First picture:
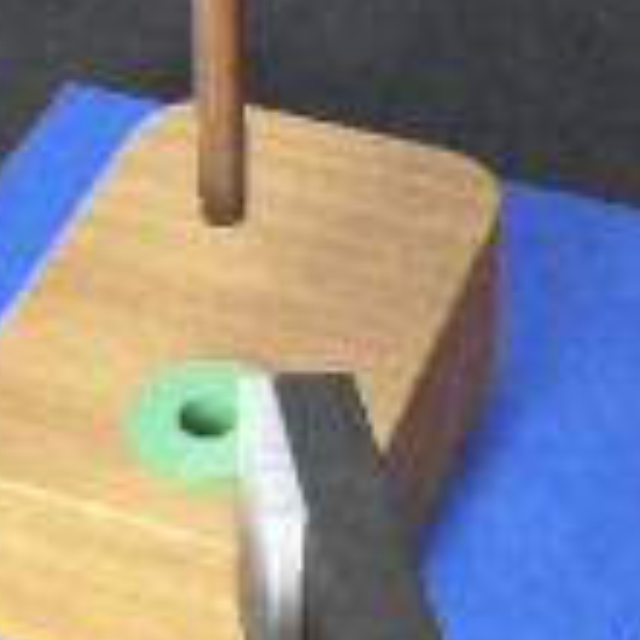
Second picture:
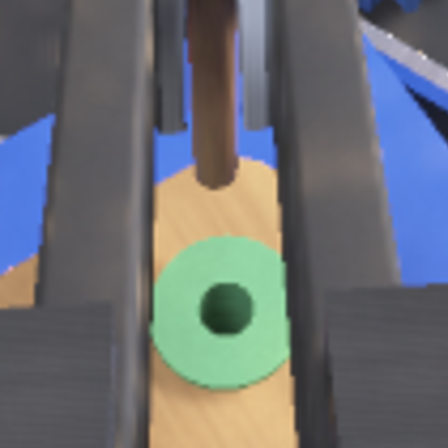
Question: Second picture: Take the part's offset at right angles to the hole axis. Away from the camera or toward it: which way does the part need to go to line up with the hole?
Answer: toward
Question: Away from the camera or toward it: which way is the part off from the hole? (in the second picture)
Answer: away
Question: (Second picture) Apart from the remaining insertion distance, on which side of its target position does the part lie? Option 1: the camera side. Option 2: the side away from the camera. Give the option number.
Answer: 2
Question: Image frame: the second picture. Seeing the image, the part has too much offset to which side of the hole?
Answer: The left
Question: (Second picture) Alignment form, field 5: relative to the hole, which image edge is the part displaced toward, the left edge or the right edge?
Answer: Left edge
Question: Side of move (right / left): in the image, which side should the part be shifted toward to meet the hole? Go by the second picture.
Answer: Right
